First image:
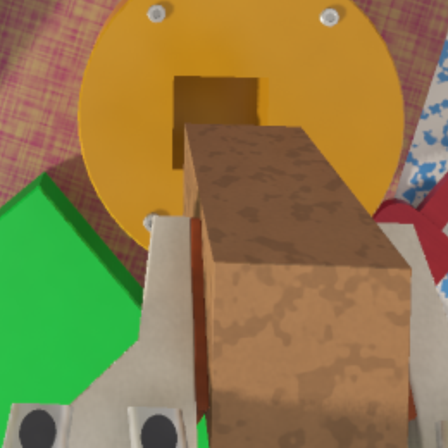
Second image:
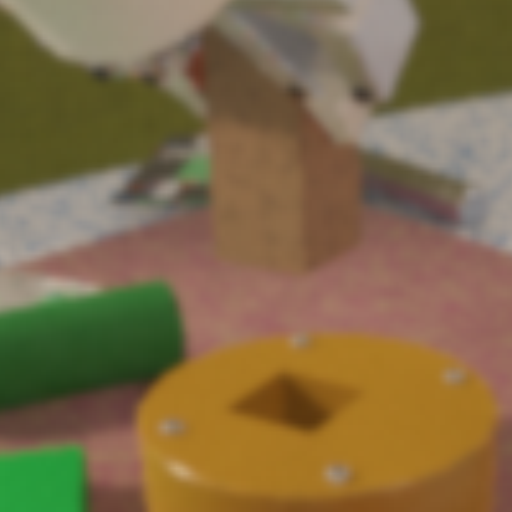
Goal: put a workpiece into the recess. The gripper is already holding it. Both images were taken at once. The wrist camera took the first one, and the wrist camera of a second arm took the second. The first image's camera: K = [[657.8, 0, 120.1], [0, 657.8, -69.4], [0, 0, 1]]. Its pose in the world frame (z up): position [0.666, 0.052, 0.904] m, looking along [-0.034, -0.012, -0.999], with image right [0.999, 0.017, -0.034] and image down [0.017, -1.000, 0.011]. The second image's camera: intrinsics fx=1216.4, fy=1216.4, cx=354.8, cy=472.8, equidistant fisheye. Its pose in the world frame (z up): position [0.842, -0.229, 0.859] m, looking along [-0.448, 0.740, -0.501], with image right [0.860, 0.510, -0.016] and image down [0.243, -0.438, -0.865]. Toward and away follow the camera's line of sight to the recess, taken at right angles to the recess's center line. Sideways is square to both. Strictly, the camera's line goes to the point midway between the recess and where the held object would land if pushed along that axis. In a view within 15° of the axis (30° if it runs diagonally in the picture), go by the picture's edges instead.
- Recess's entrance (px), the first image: (220, 124)
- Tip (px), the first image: (241, 182)
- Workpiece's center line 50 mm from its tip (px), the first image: (294, 321)
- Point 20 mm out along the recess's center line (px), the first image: (229, 148)
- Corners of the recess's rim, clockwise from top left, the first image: (173, 75), (268, 77), (267, 172), (171, 169)
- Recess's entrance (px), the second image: (296, 400)
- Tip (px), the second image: (288, 252)
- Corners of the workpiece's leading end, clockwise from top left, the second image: (215, 260), (274, 230), (360, 245), (304, 277)
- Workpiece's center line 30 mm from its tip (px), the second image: (284, 130)
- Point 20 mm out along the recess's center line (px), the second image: (293, 327)
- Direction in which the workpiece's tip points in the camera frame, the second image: [0.01, 0.87, 0.50]
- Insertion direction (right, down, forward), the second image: [0.02, 0.87, 0.50]
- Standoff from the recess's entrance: 39.5 mm
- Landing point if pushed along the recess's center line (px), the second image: (295, 401)
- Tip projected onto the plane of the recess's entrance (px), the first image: (220, 126)
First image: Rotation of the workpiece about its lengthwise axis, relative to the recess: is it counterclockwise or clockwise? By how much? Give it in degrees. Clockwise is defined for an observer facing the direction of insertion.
0.0°
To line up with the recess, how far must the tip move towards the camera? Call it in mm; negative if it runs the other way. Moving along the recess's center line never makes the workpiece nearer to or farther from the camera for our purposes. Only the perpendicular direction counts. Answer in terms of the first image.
0.5
